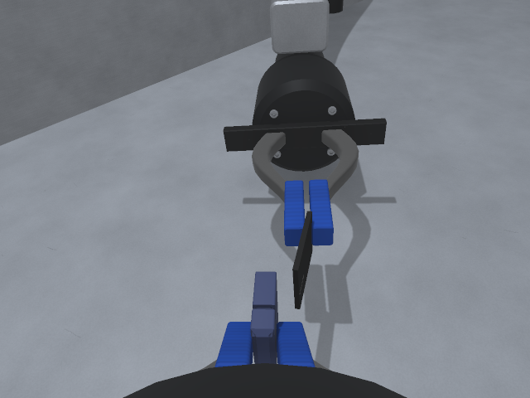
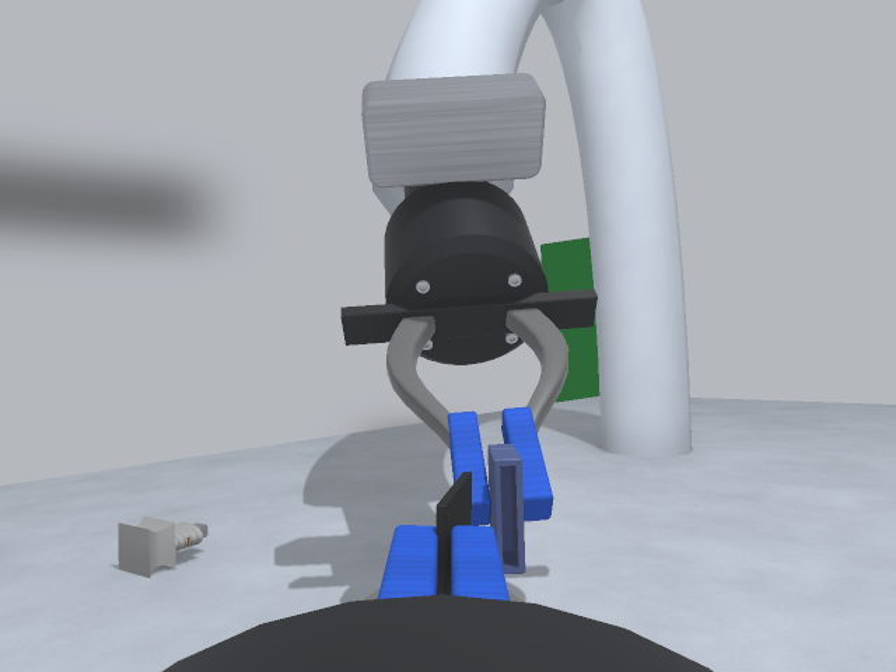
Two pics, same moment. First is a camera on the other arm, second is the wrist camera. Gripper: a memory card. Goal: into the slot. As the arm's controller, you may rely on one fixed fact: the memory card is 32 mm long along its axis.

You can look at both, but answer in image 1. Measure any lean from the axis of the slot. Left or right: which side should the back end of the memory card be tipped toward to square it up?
Left
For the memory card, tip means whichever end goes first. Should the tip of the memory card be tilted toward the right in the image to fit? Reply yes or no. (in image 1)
yes
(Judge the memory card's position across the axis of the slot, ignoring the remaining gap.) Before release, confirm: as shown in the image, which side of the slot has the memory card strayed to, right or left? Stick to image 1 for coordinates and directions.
Right
